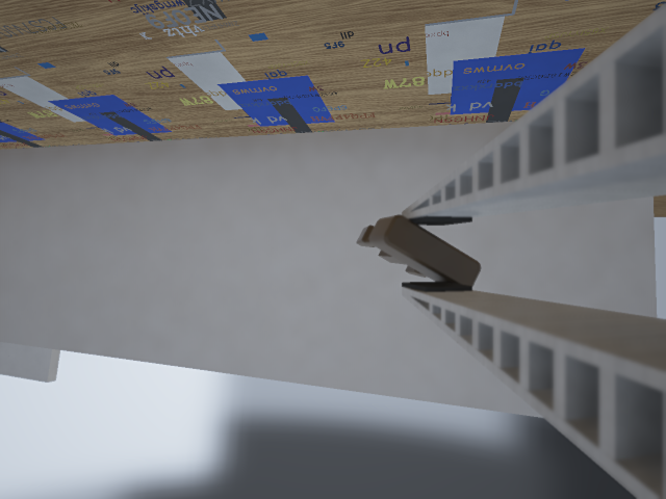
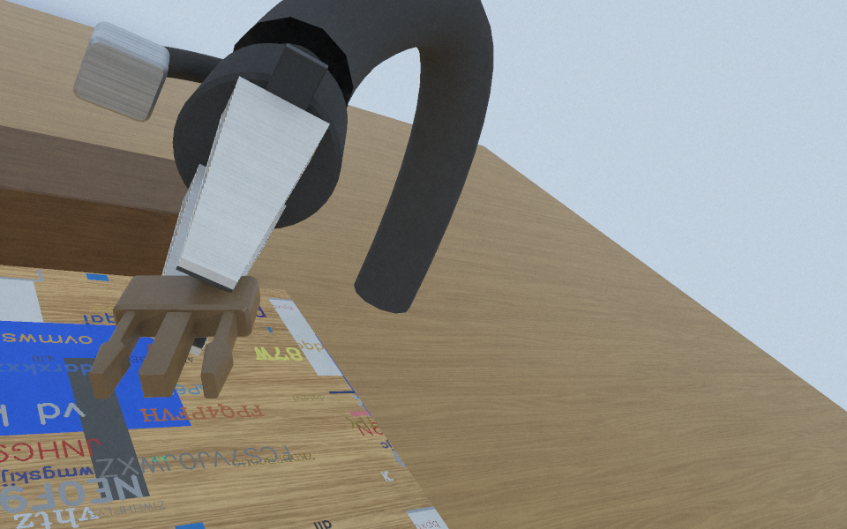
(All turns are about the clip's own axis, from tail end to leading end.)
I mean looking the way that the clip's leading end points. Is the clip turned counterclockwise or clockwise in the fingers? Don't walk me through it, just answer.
Clockwise
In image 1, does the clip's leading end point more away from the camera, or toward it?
Away
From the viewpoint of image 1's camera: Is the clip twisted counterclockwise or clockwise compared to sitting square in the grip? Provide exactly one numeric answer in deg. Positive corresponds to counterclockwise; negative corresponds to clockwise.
-29
